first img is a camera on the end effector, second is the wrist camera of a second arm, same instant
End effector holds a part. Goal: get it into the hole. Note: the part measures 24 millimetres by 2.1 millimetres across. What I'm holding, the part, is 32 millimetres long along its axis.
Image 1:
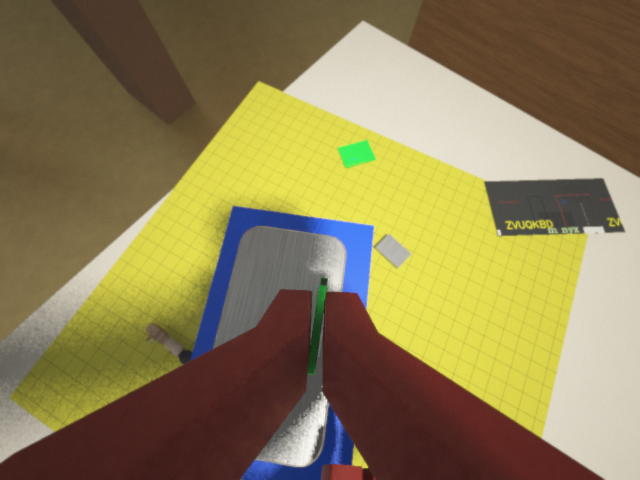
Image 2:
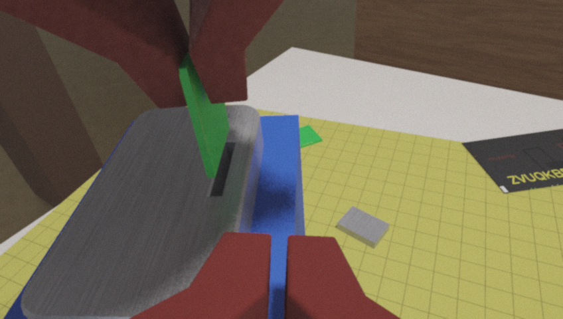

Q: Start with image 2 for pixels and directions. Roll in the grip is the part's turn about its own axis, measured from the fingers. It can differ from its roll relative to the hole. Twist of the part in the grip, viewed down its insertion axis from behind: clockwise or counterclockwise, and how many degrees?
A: Clockwise 5.9°
